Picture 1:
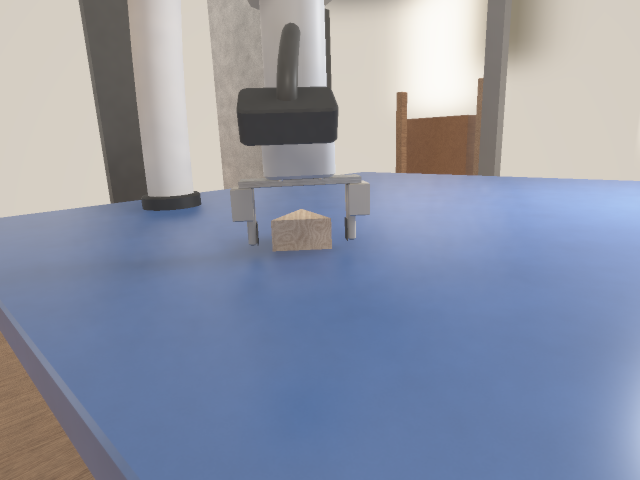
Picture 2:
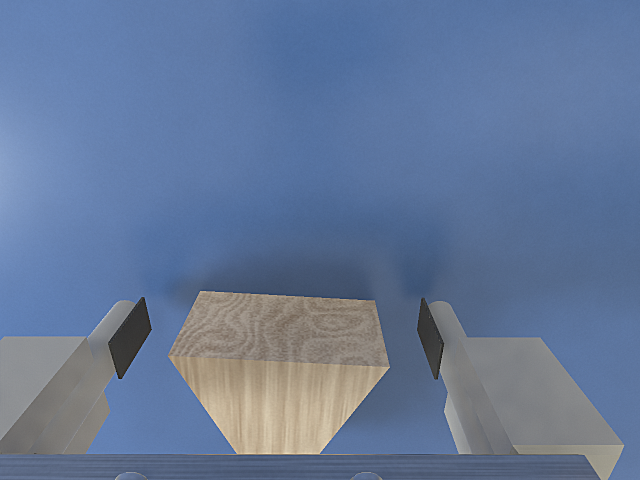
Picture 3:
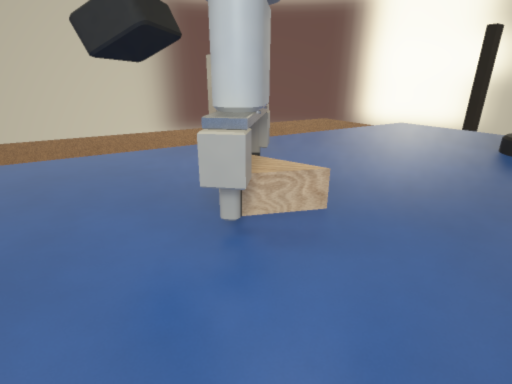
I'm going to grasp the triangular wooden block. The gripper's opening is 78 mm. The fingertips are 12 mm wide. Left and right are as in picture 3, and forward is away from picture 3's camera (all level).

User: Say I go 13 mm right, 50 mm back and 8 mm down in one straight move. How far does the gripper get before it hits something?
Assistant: About 13 mm
